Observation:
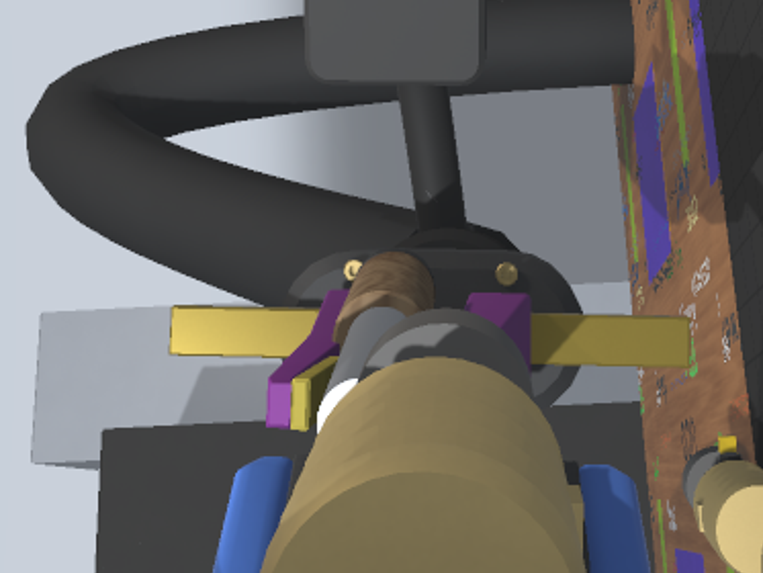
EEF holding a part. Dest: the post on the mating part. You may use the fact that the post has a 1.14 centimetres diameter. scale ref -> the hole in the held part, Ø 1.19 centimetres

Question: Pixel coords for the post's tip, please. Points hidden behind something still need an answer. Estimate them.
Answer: [361, 423]
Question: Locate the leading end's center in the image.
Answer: [445, 395]
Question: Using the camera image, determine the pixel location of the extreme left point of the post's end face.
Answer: [316, 423]
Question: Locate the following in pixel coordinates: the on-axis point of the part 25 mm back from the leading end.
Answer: [439, 454]
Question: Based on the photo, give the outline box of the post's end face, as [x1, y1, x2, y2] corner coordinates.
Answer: [317, 378, 406, 468]
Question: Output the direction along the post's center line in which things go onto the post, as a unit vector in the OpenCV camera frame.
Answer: [-0.01, 0.04, 1.00]
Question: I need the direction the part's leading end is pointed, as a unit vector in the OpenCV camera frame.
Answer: [0.01, 0.04, 1.00]
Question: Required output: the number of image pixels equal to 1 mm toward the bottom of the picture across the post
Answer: 8.0
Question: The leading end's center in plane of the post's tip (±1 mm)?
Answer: yes
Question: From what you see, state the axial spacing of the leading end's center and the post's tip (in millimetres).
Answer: 0.4 mm
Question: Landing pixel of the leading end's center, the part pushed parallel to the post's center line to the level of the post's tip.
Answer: [445, 394]
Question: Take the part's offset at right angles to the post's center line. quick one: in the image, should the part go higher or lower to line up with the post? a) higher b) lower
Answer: b
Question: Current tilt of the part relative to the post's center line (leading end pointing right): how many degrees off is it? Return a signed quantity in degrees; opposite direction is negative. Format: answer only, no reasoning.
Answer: +1
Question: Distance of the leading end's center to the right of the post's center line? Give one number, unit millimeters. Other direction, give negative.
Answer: +10.5
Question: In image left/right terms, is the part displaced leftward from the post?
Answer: No
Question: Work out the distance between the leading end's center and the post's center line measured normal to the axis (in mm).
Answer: 11.1 mm
